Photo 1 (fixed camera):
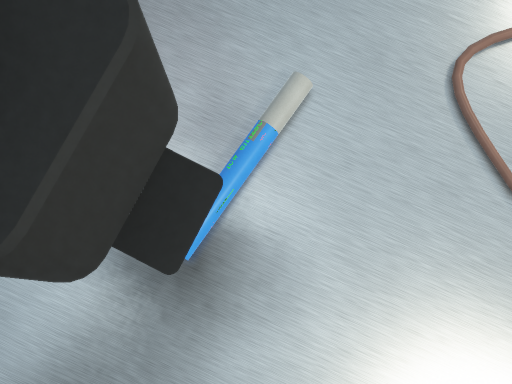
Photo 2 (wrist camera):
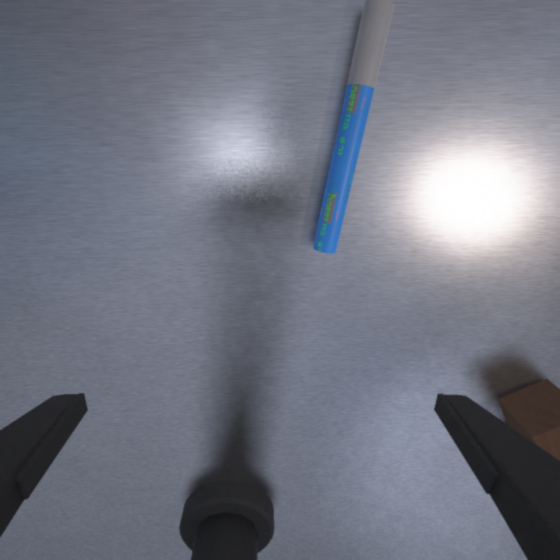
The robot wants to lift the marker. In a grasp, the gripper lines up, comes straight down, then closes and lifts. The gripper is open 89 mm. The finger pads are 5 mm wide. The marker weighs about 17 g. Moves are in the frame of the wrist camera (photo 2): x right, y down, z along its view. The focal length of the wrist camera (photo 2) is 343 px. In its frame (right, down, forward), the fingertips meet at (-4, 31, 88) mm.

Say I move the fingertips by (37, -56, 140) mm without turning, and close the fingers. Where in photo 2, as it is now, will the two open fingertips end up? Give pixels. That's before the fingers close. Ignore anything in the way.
(262, 240) and (395, 243)

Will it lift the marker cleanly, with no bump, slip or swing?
No.

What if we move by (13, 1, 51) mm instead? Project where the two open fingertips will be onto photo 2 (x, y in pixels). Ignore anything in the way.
(190, 358) and (409, 359)
